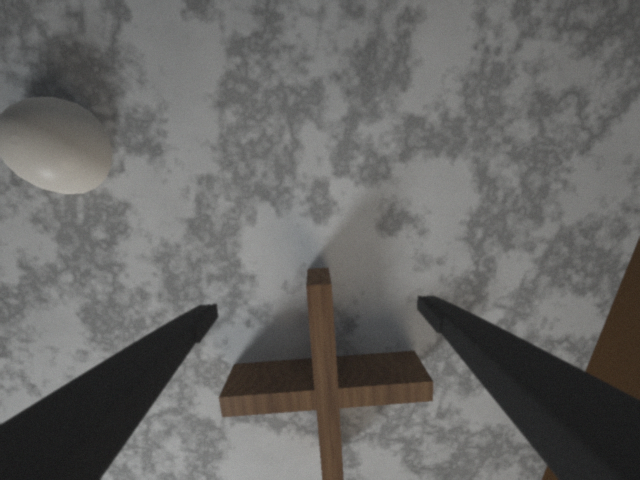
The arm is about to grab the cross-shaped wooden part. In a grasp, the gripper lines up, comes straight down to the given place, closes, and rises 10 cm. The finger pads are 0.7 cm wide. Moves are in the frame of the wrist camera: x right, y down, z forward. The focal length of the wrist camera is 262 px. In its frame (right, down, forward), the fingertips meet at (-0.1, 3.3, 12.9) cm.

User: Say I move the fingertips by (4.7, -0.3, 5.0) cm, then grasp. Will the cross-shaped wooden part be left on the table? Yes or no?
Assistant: Yes
